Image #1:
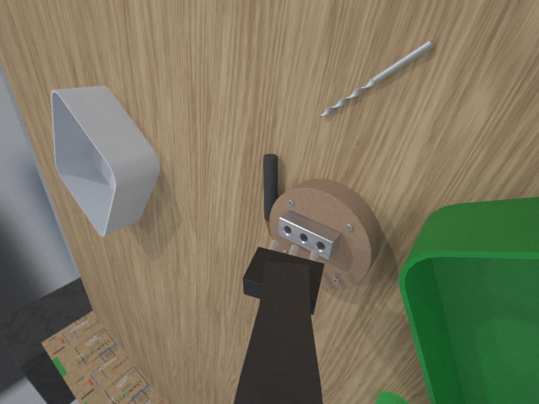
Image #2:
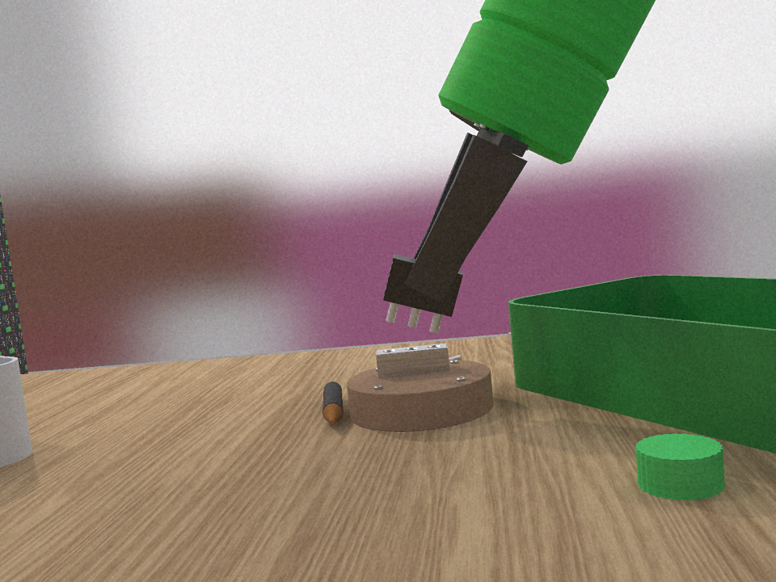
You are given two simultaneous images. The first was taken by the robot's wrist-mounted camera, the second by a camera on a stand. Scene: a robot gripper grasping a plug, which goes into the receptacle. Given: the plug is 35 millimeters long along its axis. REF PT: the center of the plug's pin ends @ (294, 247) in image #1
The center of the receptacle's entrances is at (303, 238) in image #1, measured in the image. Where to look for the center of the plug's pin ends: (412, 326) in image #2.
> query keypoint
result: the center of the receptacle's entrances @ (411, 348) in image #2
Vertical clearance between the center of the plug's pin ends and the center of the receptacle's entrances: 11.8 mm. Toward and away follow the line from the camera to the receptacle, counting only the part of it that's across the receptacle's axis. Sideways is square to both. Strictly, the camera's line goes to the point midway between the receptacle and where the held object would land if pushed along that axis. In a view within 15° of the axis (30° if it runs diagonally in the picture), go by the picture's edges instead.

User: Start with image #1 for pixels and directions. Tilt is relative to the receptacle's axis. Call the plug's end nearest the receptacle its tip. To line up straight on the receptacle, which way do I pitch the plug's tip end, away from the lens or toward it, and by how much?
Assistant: Toward the lens, 4°

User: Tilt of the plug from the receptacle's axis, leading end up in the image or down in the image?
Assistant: Up

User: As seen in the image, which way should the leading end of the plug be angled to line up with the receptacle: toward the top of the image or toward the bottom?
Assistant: bottom

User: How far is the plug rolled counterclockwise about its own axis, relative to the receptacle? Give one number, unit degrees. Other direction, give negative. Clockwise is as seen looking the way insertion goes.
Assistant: -1

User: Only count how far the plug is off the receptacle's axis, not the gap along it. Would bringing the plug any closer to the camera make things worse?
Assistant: Yes

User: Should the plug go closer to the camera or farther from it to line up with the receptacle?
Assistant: Farther
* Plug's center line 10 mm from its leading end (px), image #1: (290, 260)
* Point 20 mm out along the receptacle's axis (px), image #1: (284, 254)
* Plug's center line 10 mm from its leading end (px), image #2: (416, 308)
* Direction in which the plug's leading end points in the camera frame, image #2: [-0.23, 0.95, 0.22]
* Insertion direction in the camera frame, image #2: [0.10, 0.99, 0.11]
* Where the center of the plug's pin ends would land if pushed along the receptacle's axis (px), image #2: (414, 348)
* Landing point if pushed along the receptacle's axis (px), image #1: (305, 238)
